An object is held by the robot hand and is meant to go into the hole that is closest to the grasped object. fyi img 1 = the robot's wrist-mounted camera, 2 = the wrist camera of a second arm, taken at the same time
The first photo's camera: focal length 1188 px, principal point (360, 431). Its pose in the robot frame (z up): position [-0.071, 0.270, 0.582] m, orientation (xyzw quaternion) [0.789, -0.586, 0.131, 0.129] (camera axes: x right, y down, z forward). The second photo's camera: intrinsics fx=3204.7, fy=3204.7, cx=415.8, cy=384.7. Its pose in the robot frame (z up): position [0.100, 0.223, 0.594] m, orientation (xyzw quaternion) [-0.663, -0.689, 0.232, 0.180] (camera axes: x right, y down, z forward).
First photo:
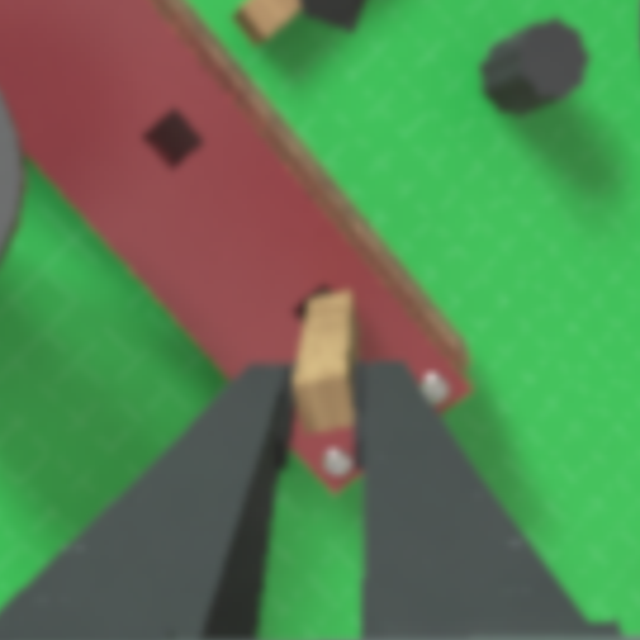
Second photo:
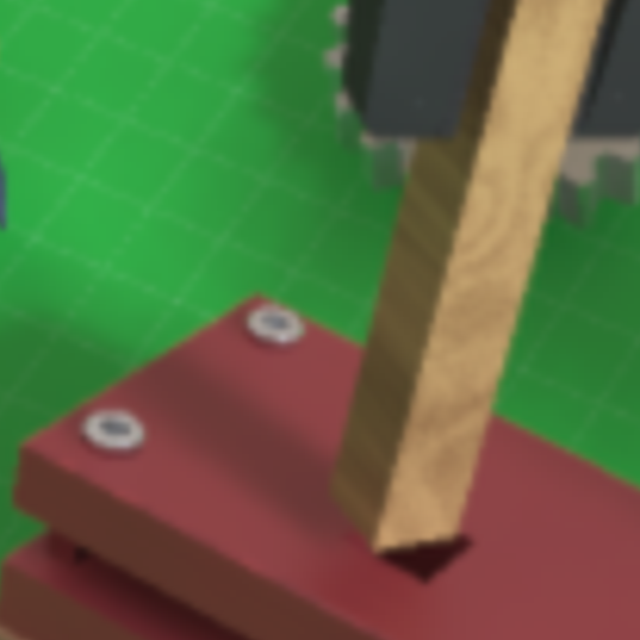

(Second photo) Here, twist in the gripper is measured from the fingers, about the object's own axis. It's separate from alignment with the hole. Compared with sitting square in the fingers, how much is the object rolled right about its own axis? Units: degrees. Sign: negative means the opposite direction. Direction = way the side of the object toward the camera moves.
9.9
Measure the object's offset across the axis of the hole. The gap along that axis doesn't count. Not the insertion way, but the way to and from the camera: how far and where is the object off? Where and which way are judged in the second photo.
2 mm too close to the camera
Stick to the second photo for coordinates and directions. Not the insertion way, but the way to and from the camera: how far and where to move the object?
2 mm farther from the camera
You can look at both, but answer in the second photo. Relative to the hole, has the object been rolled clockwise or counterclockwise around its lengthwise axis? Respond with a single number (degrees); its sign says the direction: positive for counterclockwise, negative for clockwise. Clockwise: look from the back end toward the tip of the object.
-28.2
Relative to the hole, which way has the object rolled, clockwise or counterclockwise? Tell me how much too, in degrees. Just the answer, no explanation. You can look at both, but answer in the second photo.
28.2° clockwise
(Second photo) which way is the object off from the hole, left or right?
left
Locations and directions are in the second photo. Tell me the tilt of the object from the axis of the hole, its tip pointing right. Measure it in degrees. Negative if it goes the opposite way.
-1.0
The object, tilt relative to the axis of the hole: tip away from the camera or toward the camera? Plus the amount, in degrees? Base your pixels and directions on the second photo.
0.4° away
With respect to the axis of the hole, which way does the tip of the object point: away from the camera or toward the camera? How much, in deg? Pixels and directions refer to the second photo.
0.4° away
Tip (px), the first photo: (334, 315)
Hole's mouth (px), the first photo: (322, 312)
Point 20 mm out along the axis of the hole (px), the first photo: (318, 343)
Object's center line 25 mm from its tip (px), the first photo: (330, 353)
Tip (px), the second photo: (391, 513)
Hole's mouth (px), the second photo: (410, 540)
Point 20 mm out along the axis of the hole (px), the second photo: (459, 342)
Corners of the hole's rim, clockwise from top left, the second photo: (342, 538), (394, 498), (477, 542), (426, 584)
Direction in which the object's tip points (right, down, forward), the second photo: [-0.21, 0.82, 0.54]
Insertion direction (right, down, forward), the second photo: [-0.20, 0.82, 0.53]
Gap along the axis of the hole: 3 mm
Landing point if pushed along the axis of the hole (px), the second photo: (384, 545)
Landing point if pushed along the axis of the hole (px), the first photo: (335, 310)
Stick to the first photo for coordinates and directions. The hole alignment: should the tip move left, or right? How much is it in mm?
2 mm left
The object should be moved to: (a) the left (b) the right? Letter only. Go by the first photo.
a
